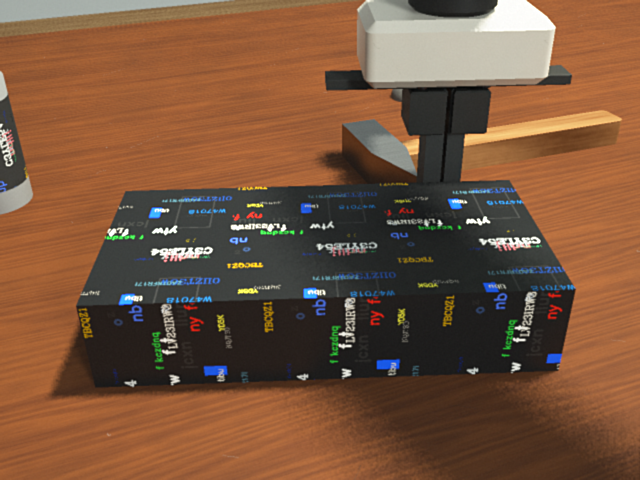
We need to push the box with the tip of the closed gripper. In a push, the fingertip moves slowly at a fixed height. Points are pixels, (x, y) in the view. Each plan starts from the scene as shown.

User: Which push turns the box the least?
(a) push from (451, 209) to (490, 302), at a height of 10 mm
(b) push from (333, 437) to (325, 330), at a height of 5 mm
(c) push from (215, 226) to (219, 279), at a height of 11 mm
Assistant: (b)
